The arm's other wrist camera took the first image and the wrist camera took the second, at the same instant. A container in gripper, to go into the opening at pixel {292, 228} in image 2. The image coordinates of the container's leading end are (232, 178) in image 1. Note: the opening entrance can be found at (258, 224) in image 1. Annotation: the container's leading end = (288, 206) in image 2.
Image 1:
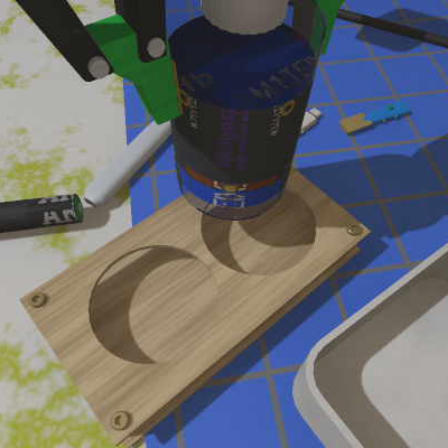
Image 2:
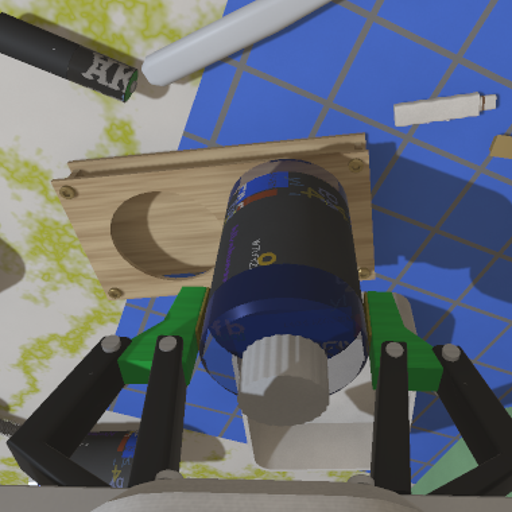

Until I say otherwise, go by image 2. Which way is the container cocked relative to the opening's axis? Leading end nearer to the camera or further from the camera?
Nearer
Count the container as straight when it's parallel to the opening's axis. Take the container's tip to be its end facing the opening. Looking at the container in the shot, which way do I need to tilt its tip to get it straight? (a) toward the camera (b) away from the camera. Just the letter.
b
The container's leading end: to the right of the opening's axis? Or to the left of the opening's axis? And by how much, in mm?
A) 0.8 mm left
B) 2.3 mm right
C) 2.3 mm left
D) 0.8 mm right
C
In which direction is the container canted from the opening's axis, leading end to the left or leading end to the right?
Left
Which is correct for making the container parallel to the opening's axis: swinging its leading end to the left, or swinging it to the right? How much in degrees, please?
Right, 2 deg
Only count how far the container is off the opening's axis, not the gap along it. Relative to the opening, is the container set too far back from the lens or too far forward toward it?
Too far forward toward the lens, 20.1 mm.
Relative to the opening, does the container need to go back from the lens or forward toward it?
Back from the lens, 20.1 mm.
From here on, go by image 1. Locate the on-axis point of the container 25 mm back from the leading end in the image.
(235, 134)
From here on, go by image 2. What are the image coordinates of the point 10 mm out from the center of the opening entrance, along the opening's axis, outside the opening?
(291, 242)
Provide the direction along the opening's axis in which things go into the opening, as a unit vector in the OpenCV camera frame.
[0.00, -0.54, 0.84]
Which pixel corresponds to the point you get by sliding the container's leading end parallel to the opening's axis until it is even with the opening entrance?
(289, 190)
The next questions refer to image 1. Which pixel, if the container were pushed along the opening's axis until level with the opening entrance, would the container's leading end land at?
(232, 195)
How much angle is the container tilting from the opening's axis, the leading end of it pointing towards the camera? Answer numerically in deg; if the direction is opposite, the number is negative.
-1
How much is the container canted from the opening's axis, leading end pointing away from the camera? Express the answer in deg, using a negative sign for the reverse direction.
+1
